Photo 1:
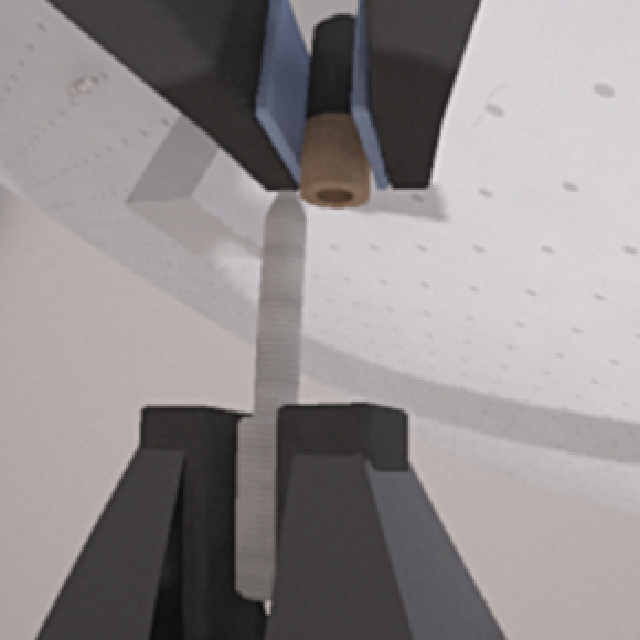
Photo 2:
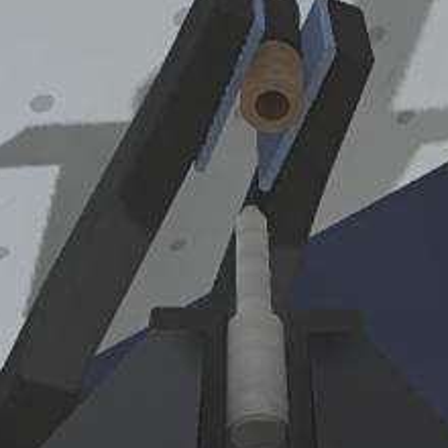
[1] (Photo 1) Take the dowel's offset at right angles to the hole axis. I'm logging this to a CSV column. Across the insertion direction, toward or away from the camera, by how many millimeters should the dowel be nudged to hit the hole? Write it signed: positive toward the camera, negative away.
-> -12.3

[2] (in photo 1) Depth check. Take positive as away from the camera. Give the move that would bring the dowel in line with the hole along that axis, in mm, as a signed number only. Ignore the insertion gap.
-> +12.3

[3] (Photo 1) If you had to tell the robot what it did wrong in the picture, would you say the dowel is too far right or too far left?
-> I'd say it's too far left.

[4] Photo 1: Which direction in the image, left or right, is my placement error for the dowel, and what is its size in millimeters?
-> Left, 4.8 mm

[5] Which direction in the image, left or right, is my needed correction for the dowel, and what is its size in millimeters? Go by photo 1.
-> Right, 4.8 mm

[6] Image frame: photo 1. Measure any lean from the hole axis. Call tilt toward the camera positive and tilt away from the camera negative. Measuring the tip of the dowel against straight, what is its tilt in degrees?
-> +3°

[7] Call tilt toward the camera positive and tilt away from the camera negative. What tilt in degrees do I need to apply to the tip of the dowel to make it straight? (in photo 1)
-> -3°

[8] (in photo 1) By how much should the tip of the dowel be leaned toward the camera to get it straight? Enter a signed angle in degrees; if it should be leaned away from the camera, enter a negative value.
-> -3°
